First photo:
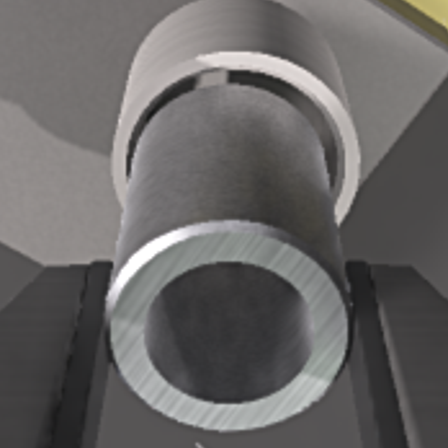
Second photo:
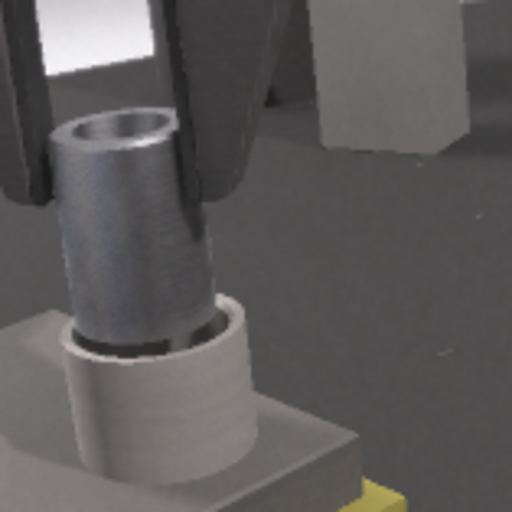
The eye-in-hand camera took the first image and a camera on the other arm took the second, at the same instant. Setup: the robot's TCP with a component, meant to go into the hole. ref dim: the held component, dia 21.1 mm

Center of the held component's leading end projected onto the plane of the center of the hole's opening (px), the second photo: (147,323)
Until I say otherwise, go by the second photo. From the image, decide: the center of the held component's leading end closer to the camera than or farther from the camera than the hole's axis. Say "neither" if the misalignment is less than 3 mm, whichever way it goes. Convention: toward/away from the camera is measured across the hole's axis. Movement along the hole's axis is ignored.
neither
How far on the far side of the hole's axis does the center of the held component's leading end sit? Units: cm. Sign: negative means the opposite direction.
0.03
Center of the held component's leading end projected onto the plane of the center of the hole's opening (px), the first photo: (229,167)
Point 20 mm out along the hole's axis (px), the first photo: (237,267)
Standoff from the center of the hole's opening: 0.14 cm
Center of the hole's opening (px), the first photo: (235,167)
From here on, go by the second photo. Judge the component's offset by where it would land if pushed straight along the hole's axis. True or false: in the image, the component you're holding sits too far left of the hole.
True
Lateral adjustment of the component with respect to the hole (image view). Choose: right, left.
Right
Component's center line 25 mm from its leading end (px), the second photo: (123,151)
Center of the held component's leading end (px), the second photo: (146,314)
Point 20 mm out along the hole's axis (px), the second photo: (134,194)
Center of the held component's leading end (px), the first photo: (229,173)
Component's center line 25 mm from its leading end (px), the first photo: (229,308)
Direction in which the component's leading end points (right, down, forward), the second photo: [0.13, 0.92, 0.37]
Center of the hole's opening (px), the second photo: (152,323)
